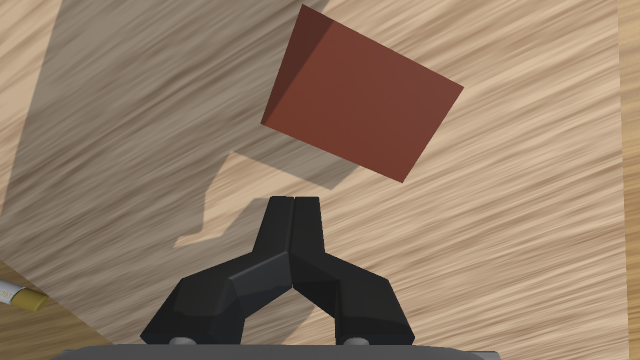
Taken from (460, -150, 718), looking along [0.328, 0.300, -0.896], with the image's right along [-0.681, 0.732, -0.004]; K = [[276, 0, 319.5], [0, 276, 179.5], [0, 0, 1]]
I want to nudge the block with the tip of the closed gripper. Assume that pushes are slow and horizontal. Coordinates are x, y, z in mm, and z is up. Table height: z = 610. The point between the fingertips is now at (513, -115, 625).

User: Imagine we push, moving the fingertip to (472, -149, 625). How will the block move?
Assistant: It slides, and turns clockwise by about 50° (seen from above).

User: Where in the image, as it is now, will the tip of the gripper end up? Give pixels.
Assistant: (298, 73)

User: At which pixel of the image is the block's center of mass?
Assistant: (352, 95)

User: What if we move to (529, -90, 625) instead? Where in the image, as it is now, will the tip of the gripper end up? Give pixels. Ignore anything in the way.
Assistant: (314, 271)
